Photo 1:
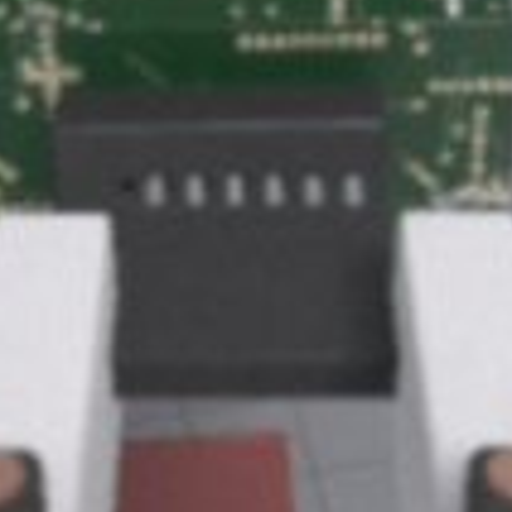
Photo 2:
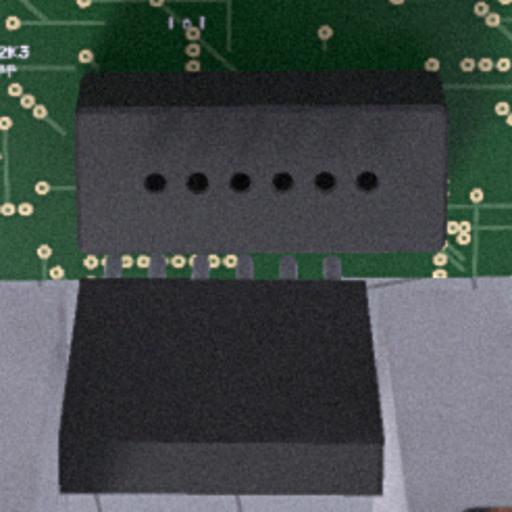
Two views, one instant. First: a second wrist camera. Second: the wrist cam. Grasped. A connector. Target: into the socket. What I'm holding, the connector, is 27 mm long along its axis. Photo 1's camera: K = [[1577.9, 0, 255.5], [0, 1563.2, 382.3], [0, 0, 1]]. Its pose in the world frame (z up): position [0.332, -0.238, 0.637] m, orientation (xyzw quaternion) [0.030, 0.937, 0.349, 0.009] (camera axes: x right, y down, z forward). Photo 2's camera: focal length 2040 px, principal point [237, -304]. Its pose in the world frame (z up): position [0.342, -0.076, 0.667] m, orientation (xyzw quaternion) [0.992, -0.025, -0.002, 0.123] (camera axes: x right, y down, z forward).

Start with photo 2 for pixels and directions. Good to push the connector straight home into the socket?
No. Shift the connector 3.2 mm right and 4.0 mm toward the camera. Then guide it straight in.
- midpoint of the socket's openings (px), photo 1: [219, 186]
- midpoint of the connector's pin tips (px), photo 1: [253, 183]
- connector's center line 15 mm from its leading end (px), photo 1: [254, 285]
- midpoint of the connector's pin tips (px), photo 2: [222, 262]
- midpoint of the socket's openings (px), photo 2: [261, 182]
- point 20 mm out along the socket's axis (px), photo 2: [265, 313]
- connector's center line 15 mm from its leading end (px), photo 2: [222, 367]
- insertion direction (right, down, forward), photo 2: [0.00, -0.24, 0.97]
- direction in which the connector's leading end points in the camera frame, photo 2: [0.00, -0.24, 0.97]
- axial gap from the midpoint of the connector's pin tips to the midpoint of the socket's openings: 5.7 mm
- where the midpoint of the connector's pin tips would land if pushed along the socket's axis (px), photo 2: [223, 226]
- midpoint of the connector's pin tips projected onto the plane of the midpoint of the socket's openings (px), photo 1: [253, 149]
